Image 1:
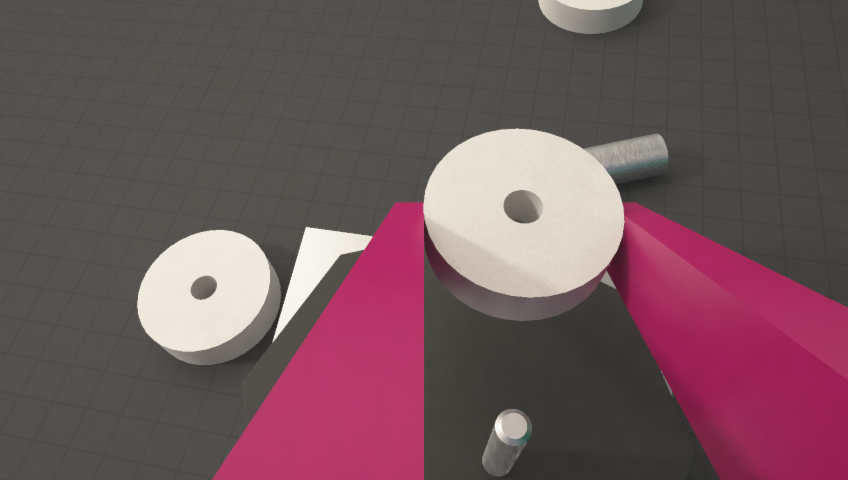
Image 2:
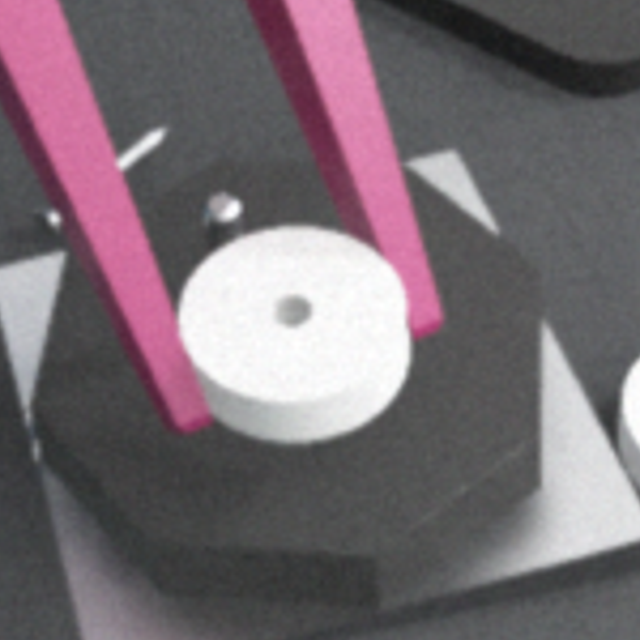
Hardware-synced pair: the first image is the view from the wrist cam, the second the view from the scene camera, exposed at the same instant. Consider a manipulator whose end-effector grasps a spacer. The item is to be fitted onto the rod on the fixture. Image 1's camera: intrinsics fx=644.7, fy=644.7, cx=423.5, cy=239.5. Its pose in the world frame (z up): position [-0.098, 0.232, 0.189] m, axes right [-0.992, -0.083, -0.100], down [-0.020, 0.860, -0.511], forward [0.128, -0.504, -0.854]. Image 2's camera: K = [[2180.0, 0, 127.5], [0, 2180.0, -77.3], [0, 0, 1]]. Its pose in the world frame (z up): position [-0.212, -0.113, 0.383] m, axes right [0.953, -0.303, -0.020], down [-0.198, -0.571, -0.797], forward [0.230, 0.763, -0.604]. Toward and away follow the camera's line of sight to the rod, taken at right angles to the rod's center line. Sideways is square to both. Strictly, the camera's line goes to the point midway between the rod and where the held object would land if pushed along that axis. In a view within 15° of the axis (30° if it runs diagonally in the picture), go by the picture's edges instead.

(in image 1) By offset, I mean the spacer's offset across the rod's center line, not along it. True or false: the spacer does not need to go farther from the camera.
True

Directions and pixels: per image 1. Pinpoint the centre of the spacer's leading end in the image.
(516, 235)

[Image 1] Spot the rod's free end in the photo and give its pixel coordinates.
(514, 425)

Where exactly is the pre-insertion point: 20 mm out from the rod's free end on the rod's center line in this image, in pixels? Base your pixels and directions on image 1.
(528, 396)

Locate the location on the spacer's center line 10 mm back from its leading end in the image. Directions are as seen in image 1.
(521, 212)

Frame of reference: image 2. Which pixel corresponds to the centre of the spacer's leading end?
(296, 352)

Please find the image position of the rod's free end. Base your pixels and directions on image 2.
(220, 203)

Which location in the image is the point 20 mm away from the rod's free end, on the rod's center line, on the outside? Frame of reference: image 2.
(211, 135)

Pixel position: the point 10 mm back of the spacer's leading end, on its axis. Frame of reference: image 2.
(292, 318)

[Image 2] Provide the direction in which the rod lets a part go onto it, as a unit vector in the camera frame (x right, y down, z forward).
[0.12, 0.78, 0.62]

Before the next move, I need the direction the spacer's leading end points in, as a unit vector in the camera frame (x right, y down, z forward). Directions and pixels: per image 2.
[0.12, 0.78, 0.62]

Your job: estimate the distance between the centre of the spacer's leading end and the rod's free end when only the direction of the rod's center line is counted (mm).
0.2

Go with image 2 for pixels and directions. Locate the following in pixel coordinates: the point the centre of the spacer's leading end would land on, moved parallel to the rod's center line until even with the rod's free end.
(296, 353)

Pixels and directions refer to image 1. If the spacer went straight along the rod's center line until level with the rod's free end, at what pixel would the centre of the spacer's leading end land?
(516, 235)

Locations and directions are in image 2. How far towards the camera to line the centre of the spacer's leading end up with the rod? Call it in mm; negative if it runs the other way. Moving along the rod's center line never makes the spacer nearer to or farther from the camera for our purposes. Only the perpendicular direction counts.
-42.4

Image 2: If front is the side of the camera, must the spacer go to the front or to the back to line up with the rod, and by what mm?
To the back, 42.4 mm.
